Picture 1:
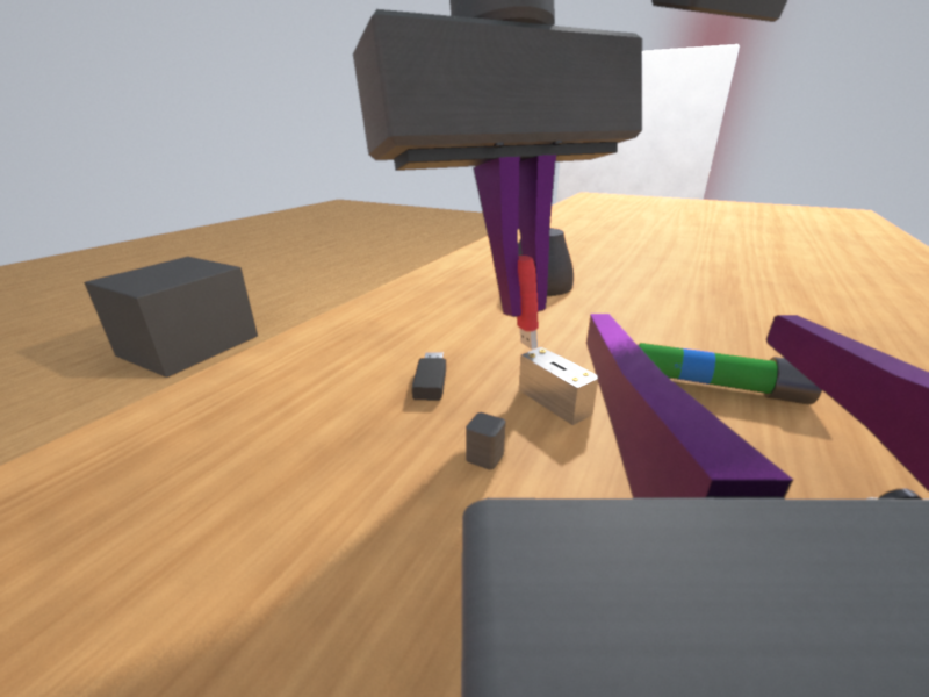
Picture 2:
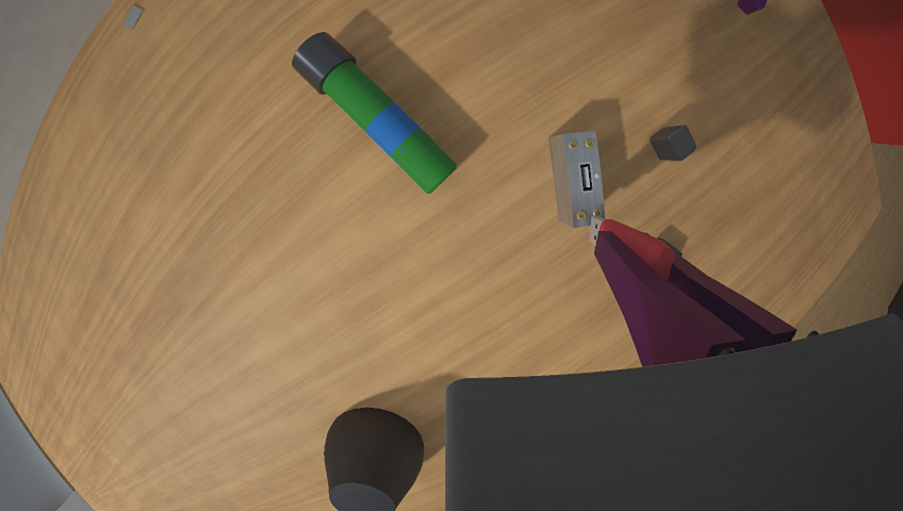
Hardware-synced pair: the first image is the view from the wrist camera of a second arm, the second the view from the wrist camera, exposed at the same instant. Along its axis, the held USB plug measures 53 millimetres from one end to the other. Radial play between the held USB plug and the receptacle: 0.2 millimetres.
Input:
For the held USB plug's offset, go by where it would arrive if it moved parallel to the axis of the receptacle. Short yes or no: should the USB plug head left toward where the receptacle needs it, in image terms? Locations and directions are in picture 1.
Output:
No
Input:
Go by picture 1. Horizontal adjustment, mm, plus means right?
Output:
17.5 mm
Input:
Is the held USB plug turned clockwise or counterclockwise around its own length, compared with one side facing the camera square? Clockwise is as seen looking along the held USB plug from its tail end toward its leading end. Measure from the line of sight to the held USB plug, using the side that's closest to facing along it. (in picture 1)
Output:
Counterclockwise
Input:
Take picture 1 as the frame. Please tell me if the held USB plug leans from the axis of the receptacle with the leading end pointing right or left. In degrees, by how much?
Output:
Right, 7°
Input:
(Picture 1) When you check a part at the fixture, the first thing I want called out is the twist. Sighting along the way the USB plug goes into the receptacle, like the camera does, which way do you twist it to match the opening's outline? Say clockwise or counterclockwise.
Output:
counterclockwise
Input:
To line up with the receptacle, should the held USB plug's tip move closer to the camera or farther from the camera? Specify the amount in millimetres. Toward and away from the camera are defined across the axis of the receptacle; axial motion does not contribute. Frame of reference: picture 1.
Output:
Closer, 16.1 mm
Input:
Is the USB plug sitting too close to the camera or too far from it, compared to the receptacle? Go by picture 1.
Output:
Too far
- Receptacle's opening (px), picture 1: (558, 366)
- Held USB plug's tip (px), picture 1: (529, 345)
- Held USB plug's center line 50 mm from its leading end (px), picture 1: (523, 263)
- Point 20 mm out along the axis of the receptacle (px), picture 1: (561, 333)
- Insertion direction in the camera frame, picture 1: [0.01, 0.89, 0.46]
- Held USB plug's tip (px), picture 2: (594, 229)
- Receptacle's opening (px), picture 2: (586, 177)
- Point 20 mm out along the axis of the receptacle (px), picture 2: (604, 179)
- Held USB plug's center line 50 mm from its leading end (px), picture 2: (660, 262)
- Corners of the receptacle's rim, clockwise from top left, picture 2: (580, 164), (589, 163), (592, 190), (583, 191)
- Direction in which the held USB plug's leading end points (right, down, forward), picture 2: [-0.11, -0.30, 0.95]
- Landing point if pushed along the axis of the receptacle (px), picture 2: (591, 227)
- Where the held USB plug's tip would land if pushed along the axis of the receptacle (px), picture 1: (528, 350)
